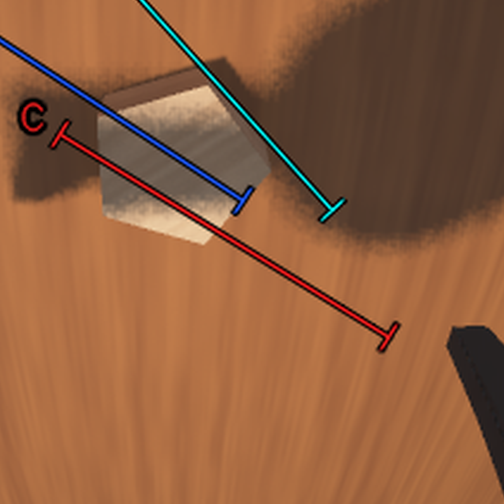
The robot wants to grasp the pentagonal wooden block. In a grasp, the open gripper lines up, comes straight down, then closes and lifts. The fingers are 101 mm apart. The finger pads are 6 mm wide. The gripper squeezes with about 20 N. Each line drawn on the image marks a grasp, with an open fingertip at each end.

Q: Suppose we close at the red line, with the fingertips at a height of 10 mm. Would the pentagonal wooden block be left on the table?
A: Yes.
